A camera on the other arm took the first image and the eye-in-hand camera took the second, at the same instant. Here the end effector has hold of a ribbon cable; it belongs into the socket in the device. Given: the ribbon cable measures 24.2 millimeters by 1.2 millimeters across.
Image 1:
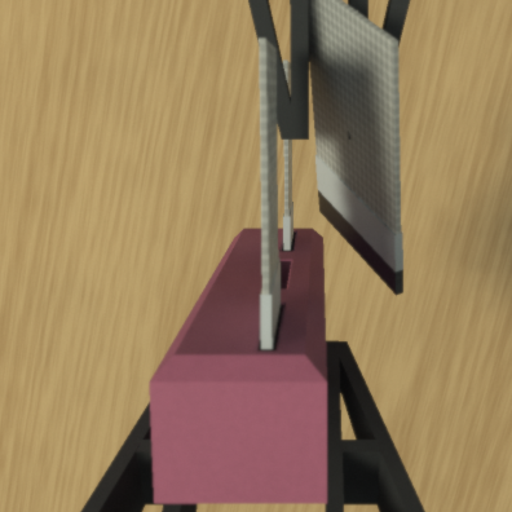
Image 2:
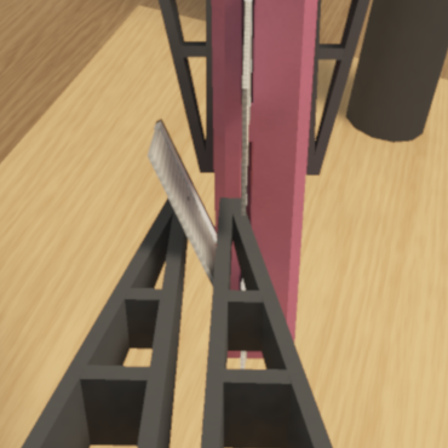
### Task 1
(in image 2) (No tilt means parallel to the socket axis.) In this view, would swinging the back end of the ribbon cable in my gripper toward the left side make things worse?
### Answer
No

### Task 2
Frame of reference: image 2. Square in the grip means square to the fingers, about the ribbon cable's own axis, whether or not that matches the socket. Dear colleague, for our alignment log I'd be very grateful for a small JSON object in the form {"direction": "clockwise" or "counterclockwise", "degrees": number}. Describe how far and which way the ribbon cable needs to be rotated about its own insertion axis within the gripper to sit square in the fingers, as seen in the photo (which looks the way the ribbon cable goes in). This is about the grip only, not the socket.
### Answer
{"direction": "clockwise", "degrees": 26}

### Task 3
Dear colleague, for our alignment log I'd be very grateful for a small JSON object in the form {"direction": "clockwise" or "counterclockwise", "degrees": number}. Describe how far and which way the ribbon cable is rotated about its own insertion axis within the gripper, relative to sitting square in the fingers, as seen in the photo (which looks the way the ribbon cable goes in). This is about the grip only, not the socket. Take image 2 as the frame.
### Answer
{"direction": "counterclockwise", "degrees": 26}

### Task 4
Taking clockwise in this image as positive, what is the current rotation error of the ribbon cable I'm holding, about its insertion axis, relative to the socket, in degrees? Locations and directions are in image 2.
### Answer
-25°

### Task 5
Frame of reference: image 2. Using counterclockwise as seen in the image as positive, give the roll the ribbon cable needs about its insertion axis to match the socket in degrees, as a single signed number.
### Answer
-25

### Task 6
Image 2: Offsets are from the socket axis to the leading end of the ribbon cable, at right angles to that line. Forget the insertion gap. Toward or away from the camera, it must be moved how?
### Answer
Away from the camera

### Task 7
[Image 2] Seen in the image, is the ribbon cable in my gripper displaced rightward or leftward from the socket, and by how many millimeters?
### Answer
Leftward, 12.0 mm

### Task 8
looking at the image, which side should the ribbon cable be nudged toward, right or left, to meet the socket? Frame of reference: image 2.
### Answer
right

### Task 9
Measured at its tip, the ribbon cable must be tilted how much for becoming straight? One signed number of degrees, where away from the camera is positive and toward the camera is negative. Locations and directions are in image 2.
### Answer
-27°
